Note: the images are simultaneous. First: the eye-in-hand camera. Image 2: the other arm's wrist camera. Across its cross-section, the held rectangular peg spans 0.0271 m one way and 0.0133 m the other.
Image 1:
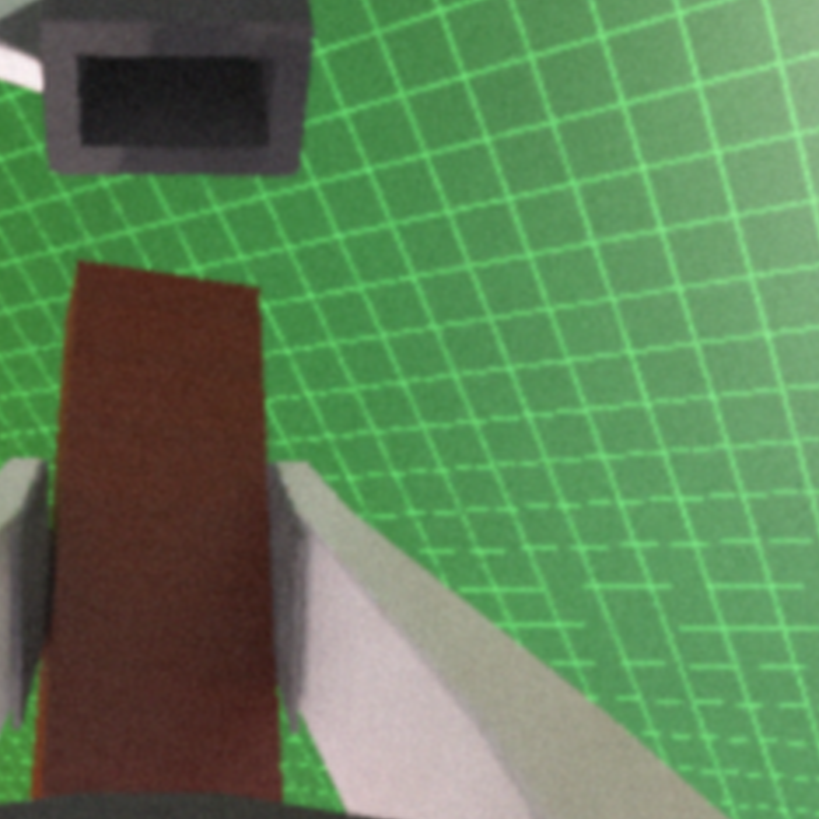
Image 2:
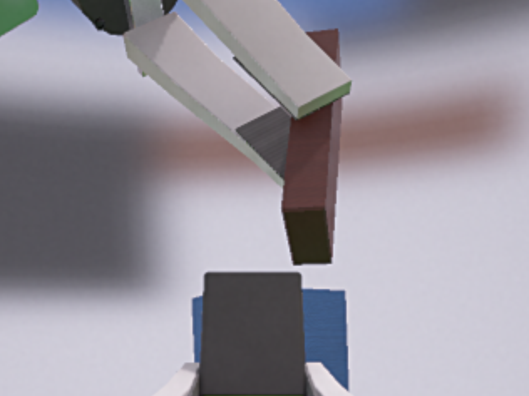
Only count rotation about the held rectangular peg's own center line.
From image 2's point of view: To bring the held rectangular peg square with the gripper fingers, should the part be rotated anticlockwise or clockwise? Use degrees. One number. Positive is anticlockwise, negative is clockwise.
-11

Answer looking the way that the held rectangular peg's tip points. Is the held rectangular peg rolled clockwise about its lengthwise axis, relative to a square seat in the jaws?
Yes
